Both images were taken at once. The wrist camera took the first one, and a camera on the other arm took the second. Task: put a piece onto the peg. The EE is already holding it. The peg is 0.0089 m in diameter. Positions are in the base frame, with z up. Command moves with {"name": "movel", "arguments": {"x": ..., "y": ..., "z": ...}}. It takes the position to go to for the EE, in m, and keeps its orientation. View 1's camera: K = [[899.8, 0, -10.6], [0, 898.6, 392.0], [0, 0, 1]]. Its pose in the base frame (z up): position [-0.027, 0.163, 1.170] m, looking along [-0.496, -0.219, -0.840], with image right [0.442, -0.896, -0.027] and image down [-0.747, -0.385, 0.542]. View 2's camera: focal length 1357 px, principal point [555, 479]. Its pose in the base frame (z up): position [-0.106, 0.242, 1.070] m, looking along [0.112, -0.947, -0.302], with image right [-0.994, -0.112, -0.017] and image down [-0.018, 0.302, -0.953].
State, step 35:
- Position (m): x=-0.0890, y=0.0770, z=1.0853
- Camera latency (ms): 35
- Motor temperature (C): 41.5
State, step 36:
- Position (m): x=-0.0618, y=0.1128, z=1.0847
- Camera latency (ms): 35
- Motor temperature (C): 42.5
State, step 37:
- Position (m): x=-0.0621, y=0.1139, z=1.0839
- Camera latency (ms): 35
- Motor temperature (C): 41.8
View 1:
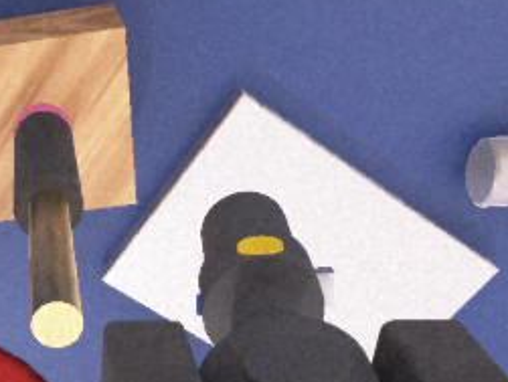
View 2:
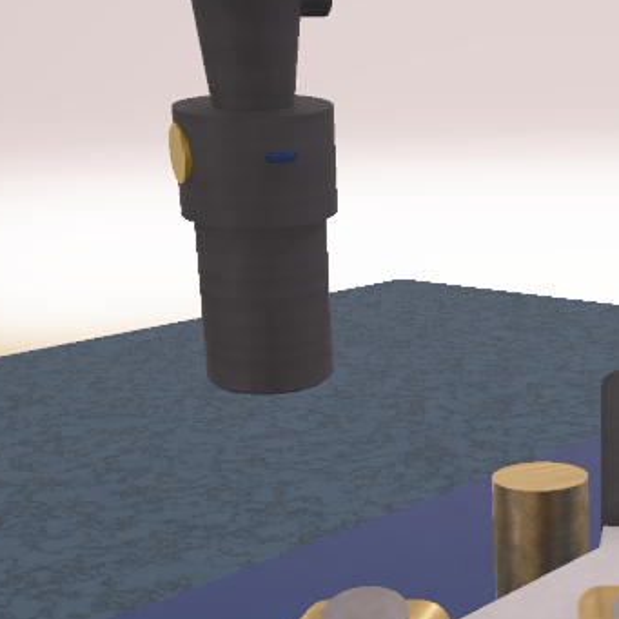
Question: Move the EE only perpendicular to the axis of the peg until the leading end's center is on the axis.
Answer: {"name": "movel", "arguments": {"x": -0.0924, "y": 0.1299, "z": 1.0839}}
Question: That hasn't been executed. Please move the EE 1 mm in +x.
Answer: {"name": "movel", "arguments": {"x": -0.0611, "y": 0.1139, "z": 1.0839}}
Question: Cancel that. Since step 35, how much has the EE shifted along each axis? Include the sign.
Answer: x=0.0269, y=0.0369, z=-0.0014
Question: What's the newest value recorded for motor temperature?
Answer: 41.8 C
